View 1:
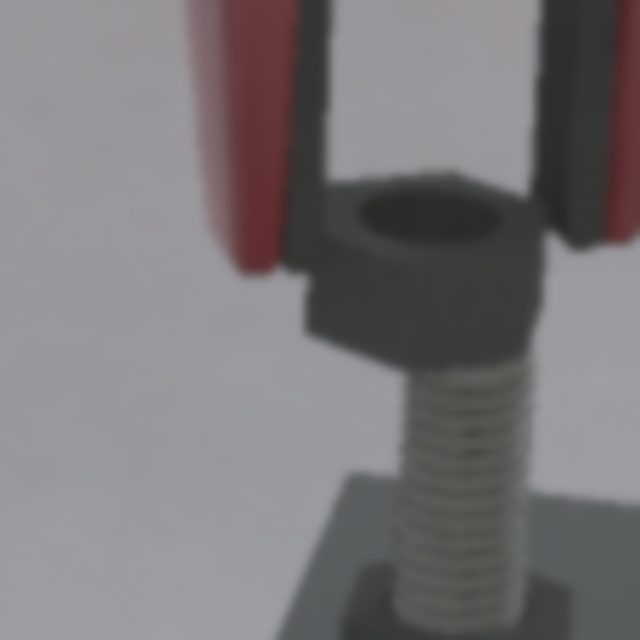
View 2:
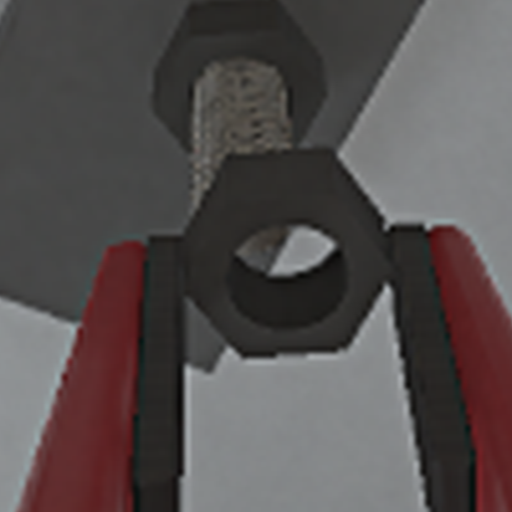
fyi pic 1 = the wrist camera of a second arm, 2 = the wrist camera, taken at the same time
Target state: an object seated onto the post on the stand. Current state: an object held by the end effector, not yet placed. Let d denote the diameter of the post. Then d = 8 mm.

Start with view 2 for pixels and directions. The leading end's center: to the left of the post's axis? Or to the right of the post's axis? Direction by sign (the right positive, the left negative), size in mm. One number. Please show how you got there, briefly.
Leading end at x=283, y=224, post at x=243, y=214
Gap along the axis ≈ 1.5 mm
Pushed straight on, it lands at x=282, y=213
Its miss has a component of 39.3 px to the right
Scale that way ≈ 13.61 px/mm
Offset = 39.3 / 13.61 = 2.9 mm
=> 2.9
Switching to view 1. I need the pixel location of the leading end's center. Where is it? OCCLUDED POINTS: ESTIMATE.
x=424, y=325
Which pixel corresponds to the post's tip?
x=470, y=345
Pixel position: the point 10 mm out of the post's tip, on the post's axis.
x=479, y=184
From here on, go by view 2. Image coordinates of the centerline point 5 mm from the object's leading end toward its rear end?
x=286, y=264
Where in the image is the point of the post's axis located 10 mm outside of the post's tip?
x=246, y=296
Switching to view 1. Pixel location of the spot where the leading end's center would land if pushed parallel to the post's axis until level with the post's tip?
x=422, y=349
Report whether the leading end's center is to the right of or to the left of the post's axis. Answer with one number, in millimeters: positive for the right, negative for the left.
-2.7
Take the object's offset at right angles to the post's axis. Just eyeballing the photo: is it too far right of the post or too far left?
It's too far left.
